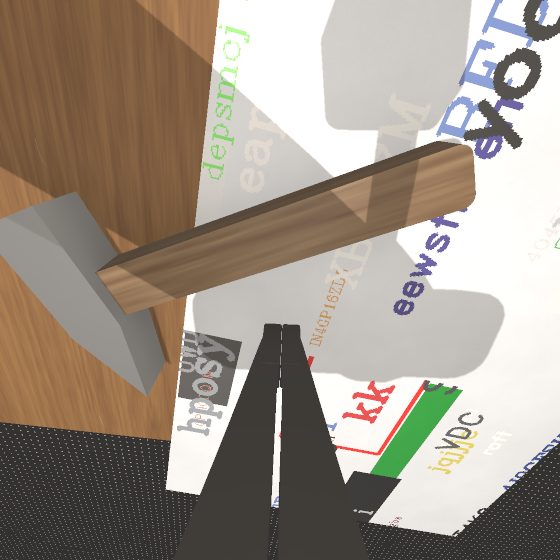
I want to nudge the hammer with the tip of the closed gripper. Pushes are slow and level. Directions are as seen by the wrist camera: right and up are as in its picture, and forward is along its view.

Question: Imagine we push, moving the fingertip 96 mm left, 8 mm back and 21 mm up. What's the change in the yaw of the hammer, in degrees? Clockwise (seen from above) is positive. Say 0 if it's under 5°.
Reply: 0
